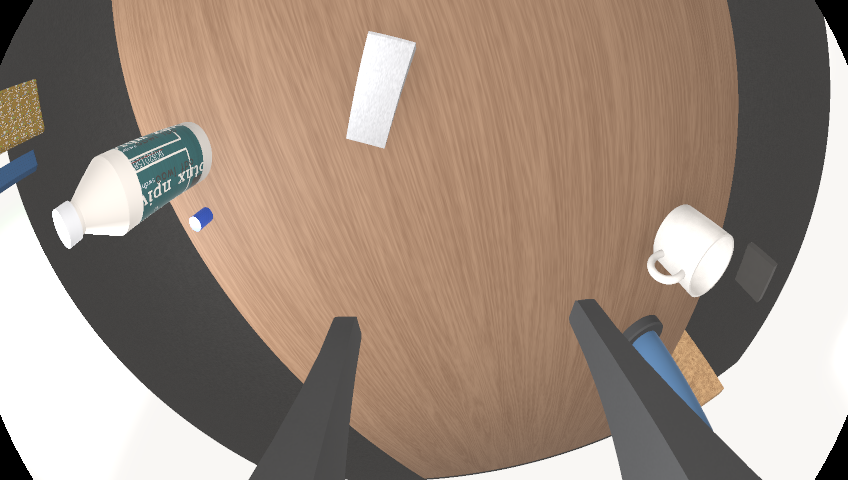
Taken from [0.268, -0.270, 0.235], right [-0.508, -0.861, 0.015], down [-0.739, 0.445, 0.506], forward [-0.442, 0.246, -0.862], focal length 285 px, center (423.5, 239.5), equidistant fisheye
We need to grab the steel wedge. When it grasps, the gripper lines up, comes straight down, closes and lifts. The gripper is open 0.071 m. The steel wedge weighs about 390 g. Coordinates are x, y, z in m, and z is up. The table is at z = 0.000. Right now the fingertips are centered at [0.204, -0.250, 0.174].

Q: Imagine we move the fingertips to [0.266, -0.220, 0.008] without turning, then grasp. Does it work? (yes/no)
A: no
